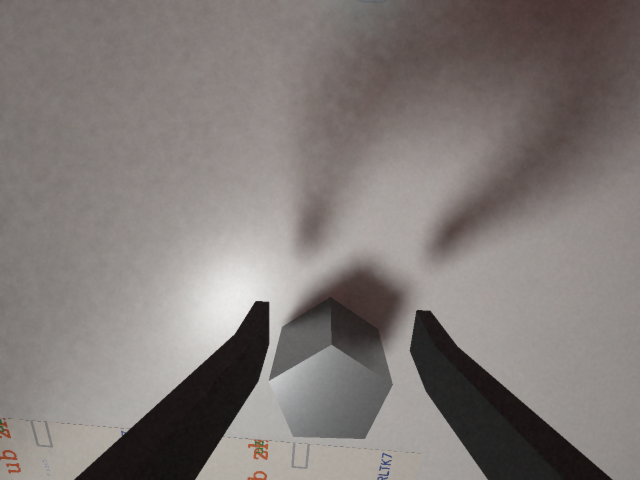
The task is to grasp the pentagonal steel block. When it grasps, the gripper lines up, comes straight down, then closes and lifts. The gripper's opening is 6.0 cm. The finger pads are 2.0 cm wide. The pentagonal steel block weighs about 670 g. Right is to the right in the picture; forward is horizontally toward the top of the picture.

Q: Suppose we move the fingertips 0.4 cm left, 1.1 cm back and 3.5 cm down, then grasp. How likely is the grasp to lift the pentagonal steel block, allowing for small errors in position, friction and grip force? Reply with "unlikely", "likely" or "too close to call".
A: unlikely

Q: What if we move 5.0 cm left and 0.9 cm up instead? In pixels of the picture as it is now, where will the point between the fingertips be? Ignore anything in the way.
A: (215, 338)

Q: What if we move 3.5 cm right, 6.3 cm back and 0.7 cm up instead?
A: (414, 455)

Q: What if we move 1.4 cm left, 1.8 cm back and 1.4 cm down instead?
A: (310, 343)

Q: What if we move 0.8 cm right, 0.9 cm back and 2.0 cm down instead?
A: (355, 319)

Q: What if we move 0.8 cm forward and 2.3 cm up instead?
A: (344, 347)
